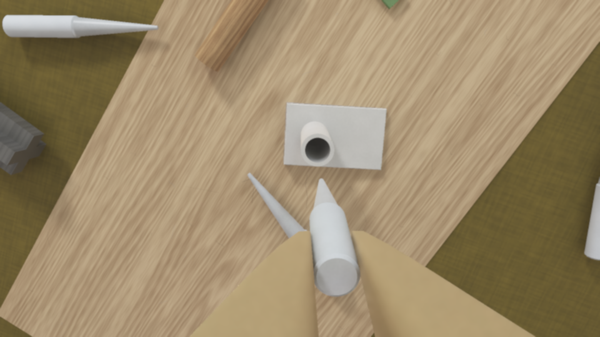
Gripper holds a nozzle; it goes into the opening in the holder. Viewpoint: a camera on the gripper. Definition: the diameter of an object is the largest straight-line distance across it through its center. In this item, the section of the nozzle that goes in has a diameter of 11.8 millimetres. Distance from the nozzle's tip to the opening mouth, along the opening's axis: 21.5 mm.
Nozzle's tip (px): (321, 180)
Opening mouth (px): (317, 150)
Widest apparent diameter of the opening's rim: 25 px
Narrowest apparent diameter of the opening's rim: 25 px
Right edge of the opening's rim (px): (330, 150)
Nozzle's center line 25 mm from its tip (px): (323, 196)
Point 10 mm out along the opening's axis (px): (318, 153)
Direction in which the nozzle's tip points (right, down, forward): [0.00, -0.25, 0.97]
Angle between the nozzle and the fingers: 2°
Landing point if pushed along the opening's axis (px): (319, 171)
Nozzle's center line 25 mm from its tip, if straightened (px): (323, 194)
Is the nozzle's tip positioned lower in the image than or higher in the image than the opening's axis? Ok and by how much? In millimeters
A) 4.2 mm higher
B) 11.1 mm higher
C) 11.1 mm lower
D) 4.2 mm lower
C
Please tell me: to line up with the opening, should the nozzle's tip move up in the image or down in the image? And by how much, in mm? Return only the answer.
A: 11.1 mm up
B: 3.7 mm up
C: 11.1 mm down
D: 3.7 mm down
A
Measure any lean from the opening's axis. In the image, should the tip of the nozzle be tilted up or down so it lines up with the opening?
down
